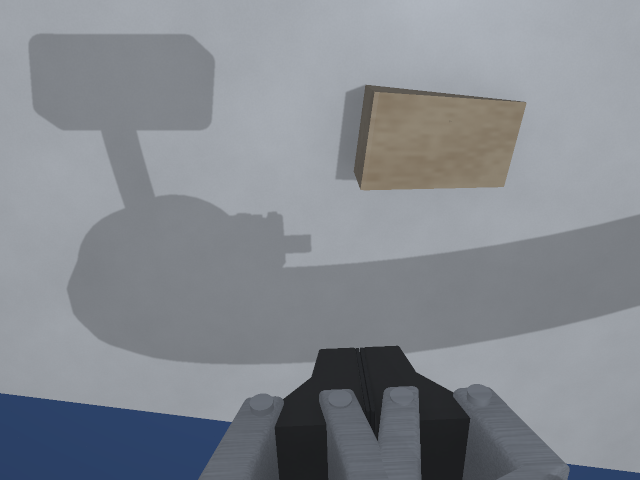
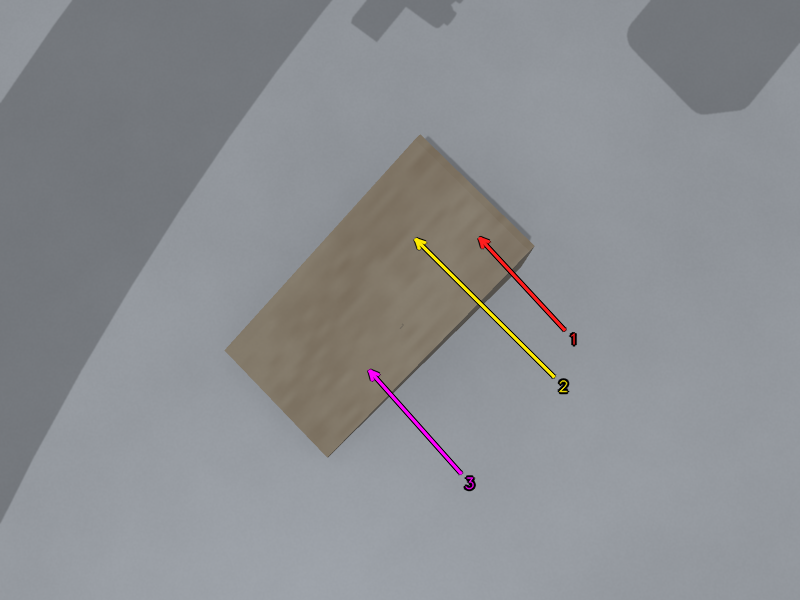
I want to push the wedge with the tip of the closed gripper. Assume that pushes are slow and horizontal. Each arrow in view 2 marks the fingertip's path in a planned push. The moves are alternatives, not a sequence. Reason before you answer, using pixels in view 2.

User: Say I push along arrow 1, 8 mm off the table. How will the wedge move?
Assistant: Center of mass: [400, 277]
Path: [564, 329] to [480, 238]
Looking along the push, its line passes 25 mm right of the center of mass.
Pushing on the right turns it counterclockwise.
Answer: It slides, and turns counterclockwise by about 25° (seen from above).

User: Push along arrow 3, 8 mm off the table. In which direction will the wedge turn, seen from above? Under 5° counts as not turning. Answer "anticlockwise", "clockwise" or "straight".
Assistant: Center of mass: [400, 277]
Path: [460, 473] to [370, 371]
Looking along the push, its line passes 24 mm left of the center of mass.
Pushing on the left turns it clockwise.
Answer: clockwise
